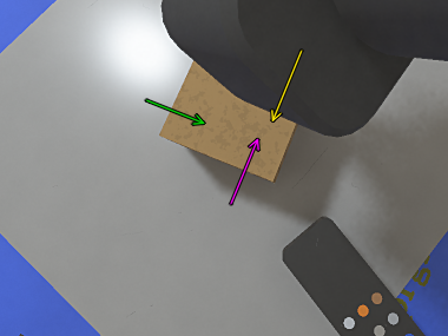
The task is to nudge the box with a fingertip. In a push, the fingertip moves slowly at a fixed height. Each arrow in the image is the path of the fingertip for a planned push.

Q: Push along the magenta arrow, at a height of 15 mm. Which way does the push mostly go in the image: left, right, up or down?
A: up

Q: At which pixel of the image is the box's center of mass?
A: [240, 120]

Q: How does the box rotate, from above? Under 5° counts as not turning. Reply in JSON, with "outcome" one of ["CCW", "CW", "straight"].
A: {"outcome": "CCW"}
